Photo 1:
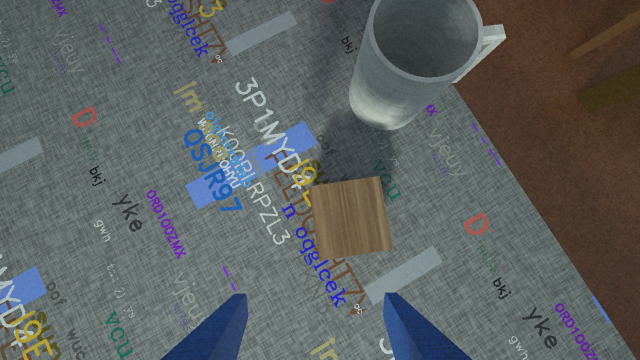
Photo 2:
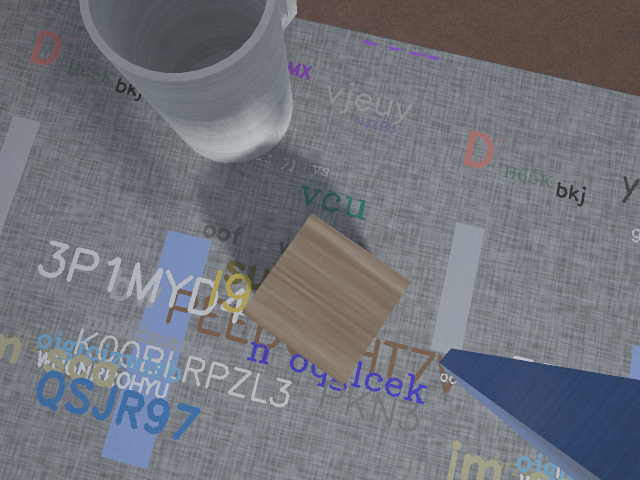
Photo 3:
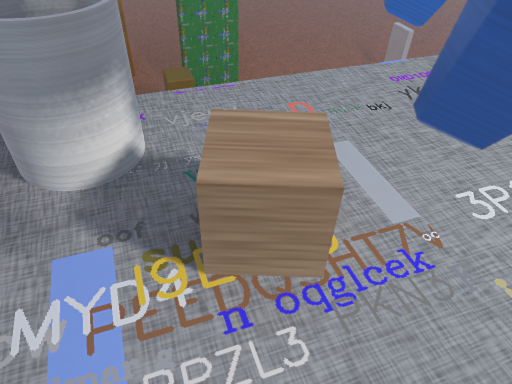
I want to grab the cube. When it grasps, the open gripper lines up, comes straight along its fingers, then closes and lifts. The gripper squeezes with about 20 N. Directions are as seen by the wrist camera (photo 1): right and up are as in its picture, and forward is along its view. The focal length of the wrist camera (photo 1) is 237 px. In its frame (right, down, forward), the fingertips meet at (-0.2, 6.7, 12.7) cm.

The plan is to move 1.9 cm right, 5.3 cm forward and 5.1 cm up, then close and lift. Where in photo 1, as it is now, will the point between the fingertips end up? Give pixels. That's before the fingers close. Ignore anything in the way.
(342, 200)

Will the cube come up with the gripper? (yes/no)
no

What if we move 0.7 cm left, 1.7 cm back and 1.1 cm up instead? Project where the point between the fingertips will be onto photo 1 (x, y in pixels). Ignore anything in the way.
(299, 299)

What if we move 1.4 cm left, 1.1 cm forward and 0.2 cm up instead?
(291, 291)

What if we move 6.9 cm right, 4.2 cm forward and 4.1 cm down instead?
(413, 330)

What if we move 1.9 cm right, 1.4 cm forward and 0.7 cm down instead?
(348, 303)
